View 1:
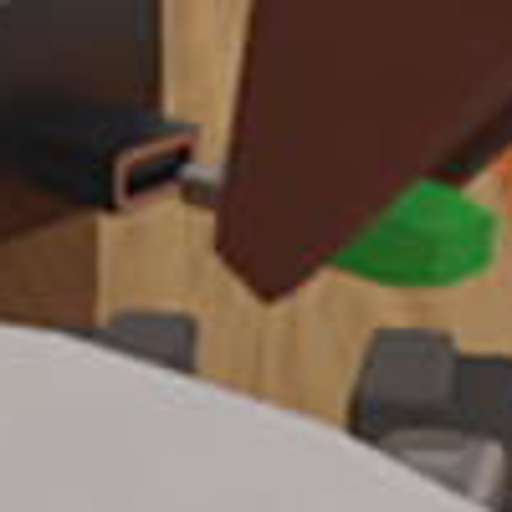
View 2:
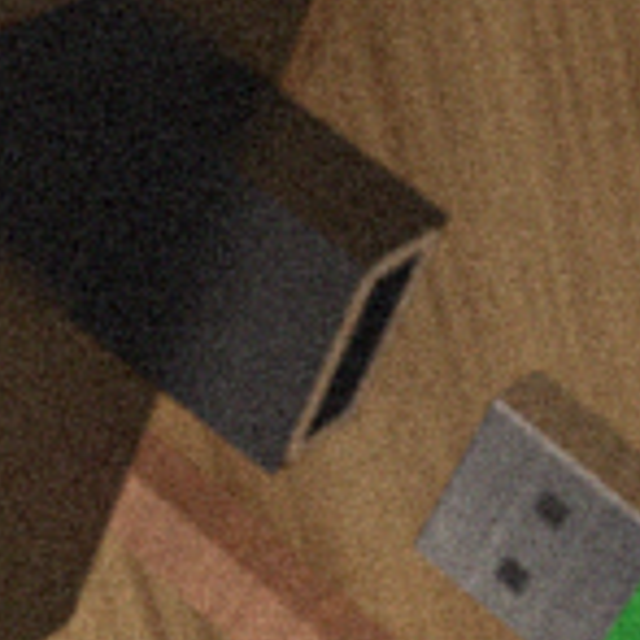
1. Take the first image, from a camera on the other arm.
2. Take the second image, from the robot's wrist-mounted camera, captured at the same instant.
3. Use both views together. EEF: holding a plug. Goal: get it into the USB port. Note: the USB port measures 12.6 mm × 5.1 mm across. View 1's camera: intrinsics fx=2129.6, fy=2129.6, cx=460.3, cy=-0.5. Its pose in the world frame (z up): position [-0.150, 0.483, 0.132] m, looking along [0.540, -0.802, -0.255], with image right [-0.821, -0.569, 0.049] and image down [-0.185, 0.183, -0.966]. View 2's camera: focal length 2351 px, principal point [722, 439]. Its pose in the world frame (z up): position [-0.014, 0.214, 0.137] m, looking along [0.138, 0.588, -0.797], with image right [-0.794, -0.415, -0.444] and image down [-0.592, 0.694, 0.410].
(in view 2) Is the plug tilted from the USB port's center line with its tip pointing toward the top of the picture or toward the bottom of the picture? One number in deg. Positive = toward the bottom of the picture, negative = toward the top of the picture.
-2
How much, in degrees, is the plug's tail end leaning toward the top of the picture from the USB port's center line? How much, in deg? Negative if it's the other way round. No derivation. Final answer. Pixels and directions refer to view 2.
-2
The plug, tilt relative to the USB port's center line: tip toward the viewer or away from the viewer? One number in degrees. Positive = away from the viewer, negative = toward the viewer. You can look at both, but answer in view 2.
0
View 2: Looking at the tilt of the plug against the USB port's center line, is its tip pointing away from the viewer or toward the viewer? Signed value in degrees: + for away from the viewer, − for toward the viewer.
0
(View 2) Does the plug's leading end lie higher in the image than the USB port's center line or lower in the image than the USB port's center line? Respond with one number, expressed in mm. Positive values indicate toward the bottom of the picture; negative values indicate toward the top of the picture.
1.1
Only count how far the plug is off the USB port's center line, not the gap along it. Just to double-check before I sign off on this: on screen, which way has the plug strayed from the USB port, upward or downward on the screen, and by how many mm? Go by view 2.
Downward, 1.1 mm
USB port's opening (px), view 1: [158, 170]
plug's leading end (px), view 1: [212, 174]
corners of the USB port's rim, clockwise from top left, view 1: [123, 163], [192, 139], [191, 177], [123, 202]
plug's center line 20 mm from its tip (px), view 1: [337, 212]
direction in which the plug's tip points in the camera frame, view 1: [-0.80, -0.18, 0.57]
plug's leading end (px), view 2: [473, 457]
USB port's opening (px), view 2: [360, 347]
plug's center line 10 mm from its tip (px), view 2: [616, 575]
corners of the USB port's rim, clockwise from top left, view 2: [372, 279], [425, 245], [350, 410], [297, 446]
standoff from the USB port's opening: 9.0 mm
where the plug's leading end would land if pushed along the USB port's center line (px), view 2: [343, 359]
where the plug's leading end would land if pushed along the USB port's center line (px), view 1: [158, 158]
